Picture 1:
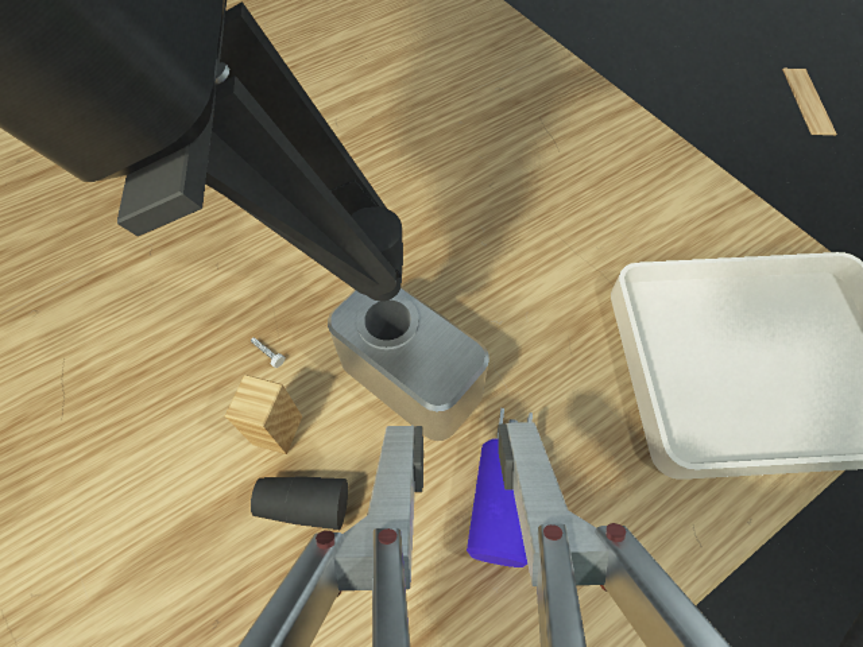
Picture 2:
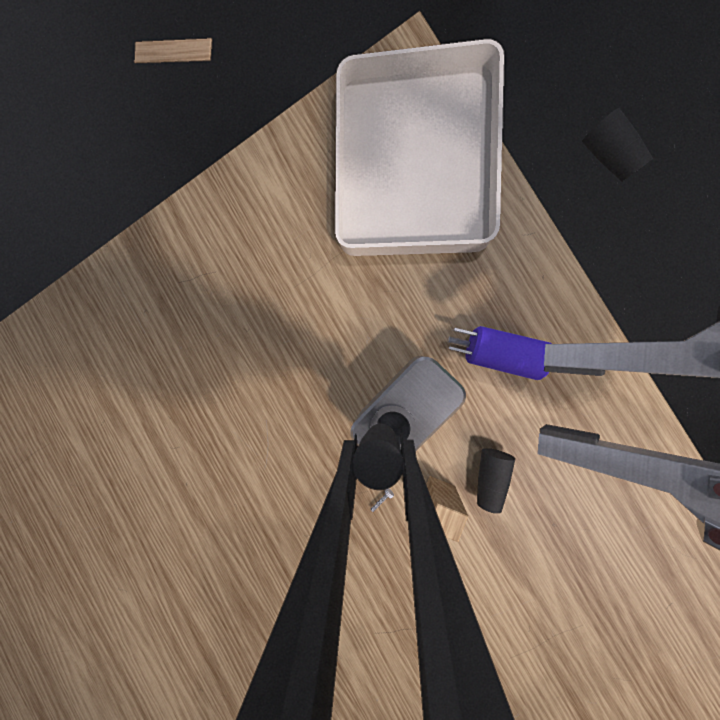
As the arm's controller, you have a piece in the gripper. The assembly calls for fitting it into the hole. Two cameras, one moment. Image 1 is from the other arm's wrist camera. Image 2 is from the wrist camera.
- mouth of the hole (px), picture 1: [387, 319]
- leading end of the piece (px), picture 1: [382, 284]
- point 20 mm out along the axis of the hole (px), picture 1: [383, 295]
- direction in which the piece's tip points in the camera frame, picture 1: [0.01, 0.48, 0.88]
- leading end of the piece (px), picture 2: [380, 438]
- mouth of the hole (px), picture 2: [393, 428]
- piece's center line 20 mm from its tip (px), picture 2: [379, 450]
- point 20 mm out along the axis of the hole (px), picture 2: [392, 438]
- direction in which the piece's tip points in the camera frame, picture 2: [0.11, -0.03, 0.99]
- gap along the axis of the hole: 0.0186 m
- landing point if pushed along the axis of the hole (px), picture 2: [382, 429]
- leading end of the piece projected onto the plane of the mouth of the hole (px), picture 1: [385, 307]
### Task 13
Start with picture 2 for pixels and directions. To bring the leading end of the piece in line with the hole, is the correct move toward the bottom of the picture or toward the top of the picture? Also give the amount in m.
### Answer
0.0007 m up
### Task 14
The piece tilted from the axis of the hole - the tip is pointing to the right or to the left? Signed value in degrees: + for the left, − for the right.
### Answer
1
